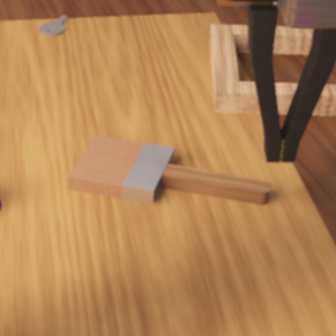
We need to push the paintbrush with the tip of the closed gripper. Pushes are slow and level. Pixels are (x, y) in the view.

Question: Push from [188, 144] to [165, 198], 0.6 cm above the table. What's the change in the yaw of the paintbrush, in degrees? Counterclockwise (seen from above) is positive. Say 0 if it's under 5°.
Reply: -47
